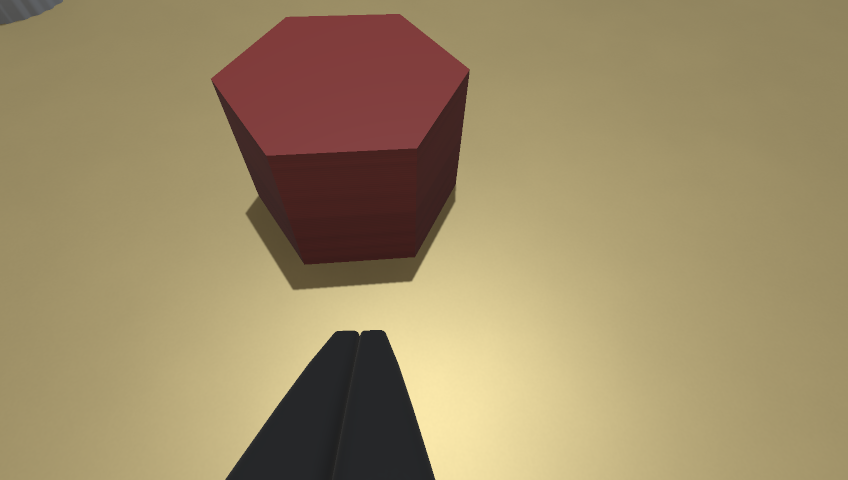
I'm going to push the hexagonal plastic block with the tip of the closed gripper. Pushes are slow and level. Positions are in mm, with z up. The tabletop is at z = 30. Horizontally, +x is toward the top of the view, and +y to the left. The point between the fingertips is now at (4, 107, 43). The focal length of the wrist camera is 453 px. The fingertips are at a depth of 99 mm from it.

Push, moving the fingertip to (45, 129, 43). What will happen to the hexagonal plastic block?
It slides, and turns clockwise by about 15° (seen from above).

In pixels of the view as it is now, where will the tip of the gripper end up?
(294, 210)

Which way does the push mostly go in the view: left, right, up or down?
up

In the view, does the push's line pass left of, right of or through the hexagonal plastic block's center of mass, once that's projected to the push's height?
Left of it
